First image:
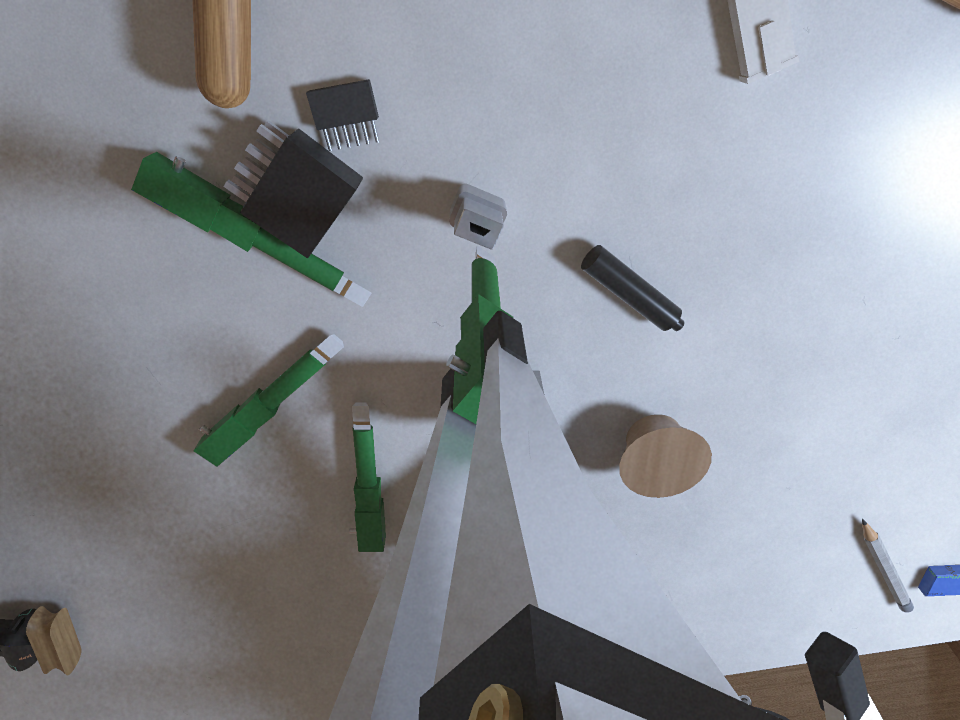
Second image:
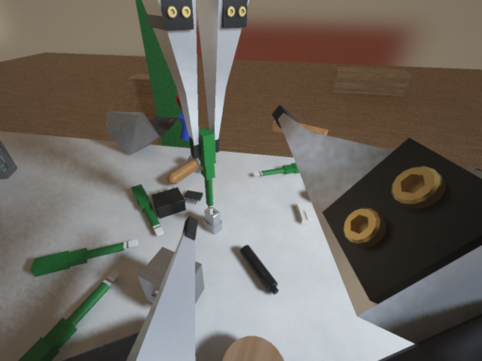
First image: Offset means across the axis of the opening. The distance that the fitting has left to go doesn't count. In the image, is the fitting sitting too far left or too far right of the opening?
Right
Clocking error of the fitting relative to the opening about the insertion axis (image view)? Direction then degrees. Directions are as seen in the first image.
CW 13 deg
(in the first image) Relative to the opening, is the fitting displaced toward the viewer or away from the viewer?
Away from the viewer
